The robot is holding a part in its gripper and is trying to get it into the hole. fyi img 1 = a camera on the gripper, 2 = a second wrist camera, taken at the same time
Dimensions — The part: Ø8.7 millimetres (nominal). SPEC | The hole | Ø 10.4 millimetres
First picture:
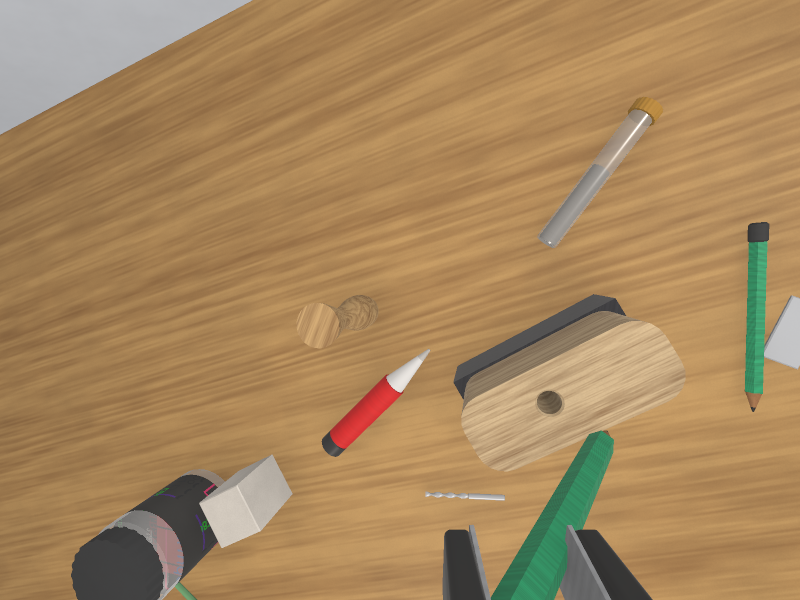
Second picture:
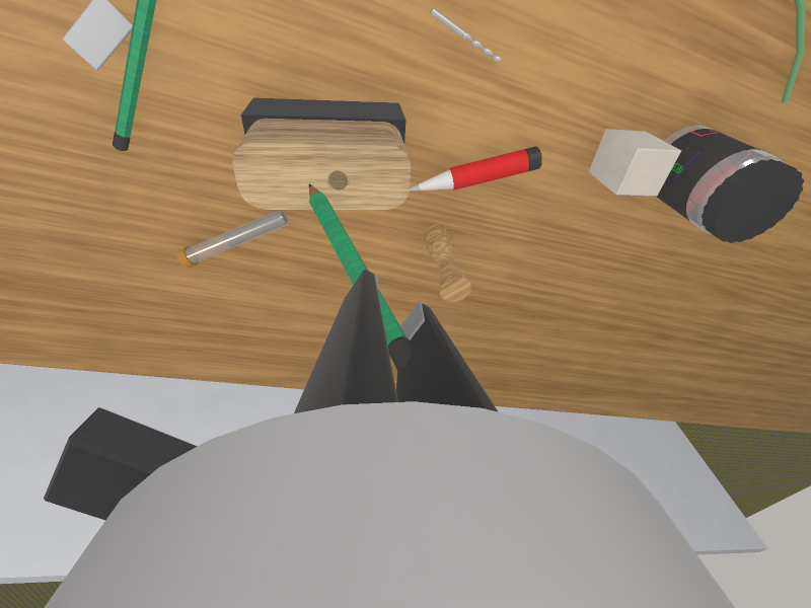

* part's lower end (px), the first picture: (606, 431)
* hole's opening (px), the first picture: (549, 403)
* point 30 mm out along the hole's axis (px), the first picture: (564, 430)
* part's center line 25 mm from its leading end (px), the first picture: (593, 457)
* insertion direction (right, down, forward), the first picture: [0.21, -0.07, 0.98]
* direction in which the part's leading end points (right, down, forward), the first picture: [0.60, -0.05, 0.80]
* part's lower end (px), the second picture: (309, 184)
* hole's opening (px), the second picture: (338, 181)
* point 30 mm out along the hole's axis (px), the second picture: (337, 206)
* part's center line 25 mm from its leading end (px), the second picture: (327, 217)
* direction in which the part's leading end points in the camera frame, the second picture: [-0.45, -0.74, 0.50]
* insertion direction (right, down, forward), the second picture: [-0.12, -0.65, 0.75]
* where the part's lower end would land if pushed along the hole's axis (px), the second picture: (312, 165)
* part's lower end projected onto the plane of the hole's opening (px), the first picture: (588, 408)

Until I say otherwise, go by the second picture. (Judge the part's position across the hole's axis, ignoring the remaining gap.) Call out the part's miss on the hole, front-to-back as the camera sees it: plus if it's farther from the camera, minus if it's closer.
-7 mm

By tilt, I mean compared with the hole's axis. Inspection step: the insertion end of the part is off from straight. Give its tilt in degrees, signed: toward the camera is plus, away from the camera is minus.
9.7°

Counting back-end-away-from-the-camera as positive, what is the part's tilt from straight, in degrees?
9.7 degrees

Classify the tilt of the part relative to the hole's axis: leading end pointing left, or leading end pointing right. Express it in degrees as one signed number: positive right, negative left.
-22.8

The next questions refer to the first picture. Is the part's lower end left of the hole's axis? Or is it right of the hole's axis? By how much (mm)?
16 mm right
